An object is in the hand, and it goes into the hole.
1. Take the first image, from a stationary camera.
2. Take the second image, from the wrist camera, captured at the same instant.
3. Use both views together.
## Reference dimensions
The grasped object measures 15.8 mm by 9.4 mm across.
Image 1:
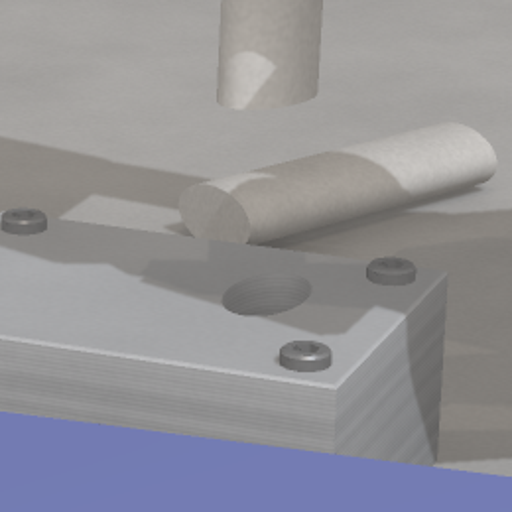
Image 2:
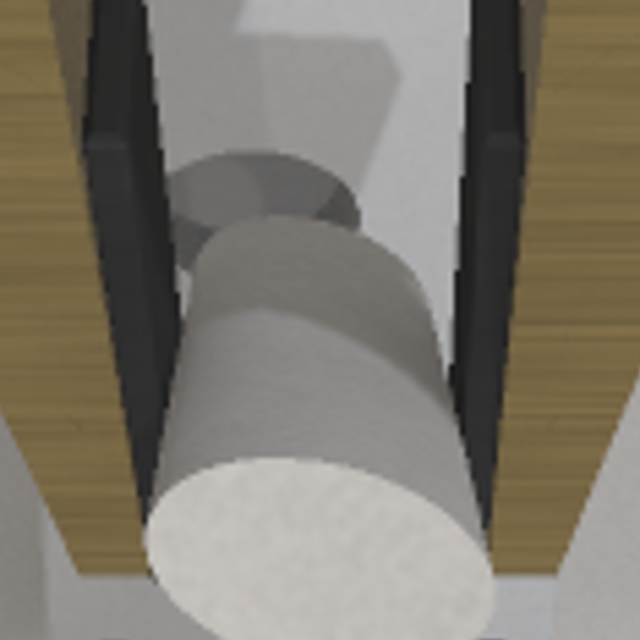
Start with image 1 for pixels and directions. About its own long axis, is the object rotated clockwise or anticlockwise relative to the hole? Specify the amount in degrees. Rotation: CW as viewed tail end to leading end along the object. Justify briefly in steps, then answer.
Across its leading end, its midline runs from (233, 90) to (301, 102)
Matched to the hole, that would run from (229, 92) to (306, 100)
So it's rolled about 13° clockwise
=> clockwise, 13°
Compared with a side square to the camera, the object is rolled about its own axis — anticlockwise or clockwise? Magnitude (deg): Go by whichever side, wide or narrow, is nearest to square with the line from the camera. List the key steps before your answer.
Across its leading end, its midline runs from (233, 90) to (301, 102)
Square to the camera, that would run from (226, 94) to (308, 98)
So it's rolled about 32° clockwise
=> clockwise, 32°
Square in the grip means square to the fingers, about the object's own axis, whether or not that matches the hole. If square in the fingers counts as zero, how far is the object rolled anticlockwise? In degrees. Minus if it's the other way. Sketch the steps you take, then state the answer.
Across its leading end, its midline runs from (233, 90) to (301, 102)
Square in the fingers, that would run from (229, 92) to (306, 100)
So it's rolled about 15° clockwise
=> -15
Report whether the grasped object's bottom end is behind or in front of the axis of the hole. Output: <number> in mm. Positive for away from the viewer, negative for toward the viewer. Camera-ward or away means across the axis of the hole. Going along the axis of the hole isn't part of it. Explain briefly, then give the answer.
Leading end at (267, 96), hole at (267, 294)
Gap along the axis ≈ 24.9 mm
Pushed straight in, it lands at (260, 302)
Its miss has a component of 7.8 px toward the viewer
Scale that way ≈ 2.81 px/mm
Offset = 7.8 / 2.81 = 2.8 mm
=> -2.8
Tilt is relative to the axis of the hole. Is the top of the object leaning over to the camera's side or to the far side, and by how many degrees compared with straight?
To the far side, 3 degrees.
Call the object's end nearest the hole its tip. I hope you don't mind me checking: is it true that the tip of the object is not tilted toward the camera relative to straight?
No
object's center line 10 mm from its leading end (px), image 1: (272, 9)
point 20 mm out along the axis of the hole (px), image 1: (272, 131)
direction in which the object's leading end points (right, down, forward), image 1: [-0.02, 0.93, 0.36]
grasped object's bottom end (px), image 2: (313, 295)
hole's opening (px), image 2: (253, 220)
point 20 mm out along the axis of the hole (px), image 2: (265, 281)
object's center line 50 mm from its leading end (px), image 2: (322, 561)
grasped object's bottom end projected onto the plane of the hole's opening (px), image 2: (292, 218)
